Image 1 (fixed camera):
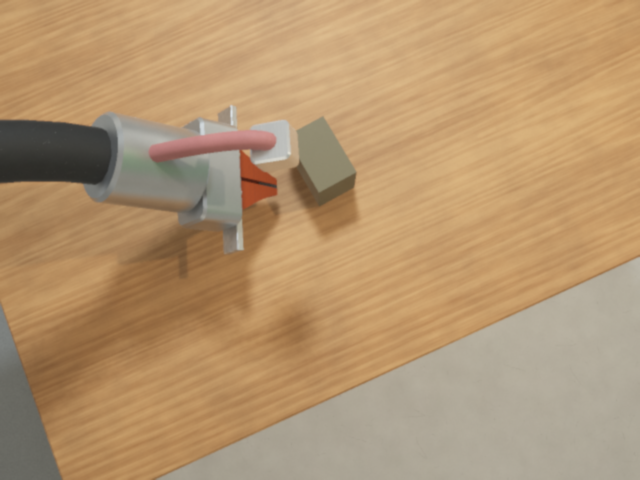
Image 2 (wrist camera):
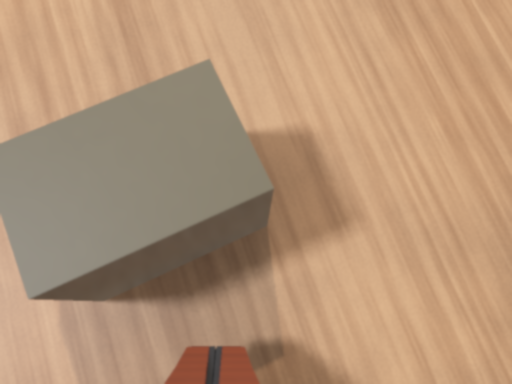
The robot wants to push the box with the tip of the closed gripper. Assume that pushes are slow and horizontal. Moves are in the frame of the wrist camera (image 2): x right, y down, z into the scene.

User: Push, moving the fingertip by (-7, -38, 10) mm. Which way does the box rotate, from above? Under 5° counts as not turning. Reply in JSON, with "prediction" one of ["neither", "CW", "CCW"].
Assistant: {"prediction": "CCW"}

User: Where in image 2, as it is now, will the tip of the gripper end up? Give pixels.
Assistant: (194, 212)

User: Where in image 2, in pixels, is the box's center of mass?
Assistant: (149, 195)

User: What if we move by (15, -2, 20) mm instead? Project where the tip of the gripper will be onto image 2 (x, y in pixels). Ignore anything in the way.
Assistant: (267, 321)

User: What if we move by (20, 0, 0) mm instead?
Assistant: (289, 351)

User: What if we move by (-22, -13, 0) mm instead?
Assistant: (135, 303)

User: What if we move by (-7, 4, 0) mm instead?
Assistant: (192, 366)
